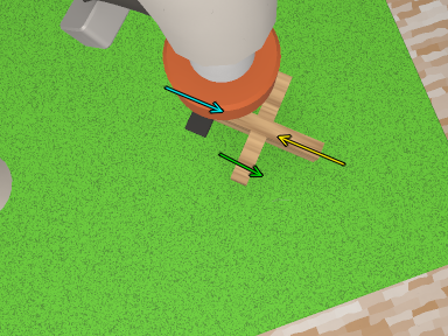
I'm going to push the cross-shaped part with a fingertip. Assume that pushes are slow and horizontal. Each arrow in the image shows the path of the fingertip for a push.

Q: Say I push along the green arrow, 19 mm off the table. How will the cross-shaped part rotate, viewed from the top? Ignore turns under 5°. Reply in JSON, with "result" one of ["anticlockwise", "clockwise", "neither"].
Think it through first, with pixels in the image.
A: The push goes from [220, 154] to [261, 175].
In the image, it goes mostly right.
The center of mass is at [261, 128].
The push's line passes below the center of mass.
Pushing right, below the center of mass, turns it counterclockwise.
Answer: {"result": "anticlockwise"}
